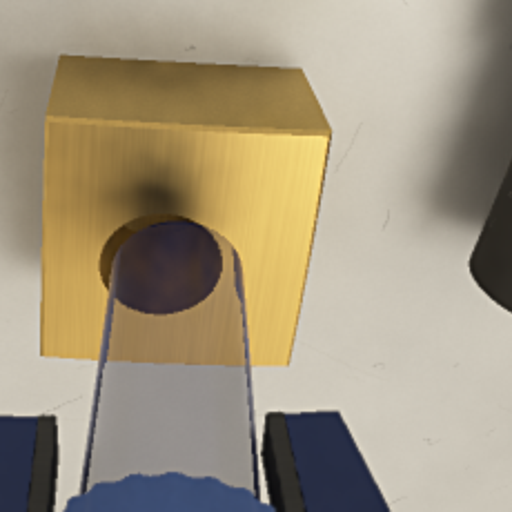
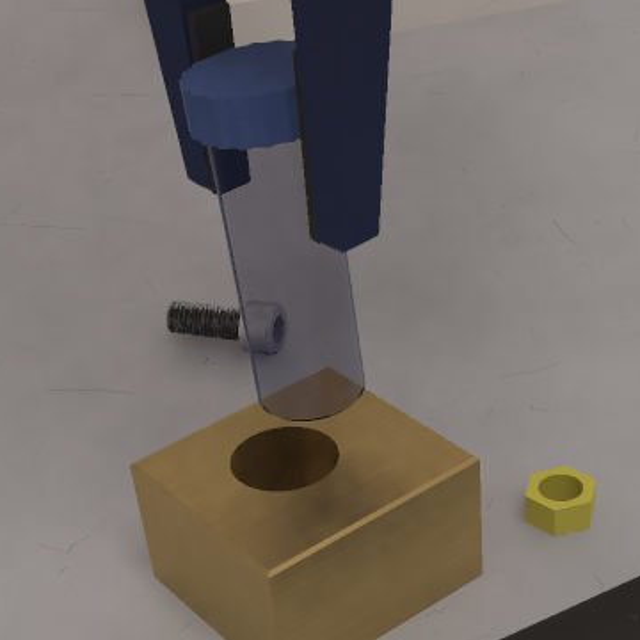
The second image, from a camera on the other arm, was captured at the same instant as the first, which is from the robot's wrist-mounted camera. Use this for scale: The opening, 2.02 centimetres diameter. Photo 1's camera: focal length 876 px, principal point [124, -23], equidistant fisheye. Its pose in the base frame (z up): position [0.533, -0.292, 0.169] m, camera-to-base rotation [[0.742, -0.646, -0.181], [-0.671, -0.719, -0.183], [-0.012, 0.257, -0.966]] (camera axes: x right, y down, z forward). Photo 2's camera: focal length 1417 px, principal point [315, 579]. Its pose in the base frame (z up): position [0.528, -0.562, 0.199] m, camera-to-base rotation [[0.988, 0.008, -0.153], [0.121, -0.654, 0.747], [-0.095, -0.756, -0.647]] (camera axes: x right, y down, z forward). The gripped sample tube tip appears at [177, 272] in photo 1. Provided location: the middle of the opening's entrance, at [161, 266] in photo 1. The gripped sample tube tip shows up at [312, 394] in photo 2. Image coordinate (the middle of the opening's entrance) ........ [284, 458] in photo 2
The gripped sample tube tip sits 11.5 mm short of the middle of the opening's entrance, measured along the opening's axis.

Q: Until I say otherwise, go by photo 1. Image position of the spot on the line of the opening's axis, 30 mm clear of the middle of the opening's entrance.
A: [166, 386]
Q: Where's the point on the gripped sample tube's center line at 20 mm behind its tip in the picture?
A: [174, 359]
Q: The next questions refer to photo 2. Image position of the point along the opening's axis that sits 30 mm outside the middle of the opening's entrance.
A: [265, 314]
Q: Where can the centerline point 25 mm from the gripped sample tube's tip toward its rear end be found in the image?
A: [290, 267]
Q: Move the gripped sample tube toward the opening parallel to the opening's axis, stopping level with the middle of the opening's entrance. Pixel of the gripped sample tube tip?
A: [318, 446]
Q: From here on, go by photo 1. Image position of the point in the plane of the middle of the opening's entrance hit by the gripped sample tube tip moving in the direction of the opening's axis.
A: [174, 232]
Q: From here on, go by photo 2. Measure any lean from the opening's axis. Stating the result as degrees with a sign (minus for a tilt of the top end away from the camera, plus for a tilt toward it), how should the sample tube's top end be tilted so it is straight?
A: +2°
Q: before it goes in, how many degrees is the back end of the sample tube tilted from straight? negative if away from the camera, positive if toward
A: -2°
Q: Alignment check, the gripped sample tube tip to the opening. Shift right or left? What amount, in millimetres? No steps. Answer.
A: 6.4 mm left
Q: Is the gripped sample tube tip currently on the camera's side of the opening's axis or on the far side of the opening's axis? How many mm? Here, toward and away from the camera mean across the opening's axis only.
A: 2.3 mm to the far side
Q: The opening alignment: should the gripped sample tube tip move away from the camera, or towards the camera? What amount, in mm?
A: 2.3 mm towards
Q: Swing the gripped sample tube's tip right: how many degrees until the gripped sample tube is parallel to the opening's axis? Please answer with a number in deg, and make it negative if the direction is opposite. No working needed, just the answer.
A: -3
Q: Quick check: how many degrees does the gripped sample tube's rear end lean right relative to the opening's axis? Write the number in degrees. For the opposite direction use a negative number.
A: -3
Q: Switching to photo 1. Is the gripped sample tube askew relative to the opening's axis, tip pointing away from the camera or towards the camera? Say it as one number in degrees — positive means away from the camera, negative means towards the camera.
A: -1
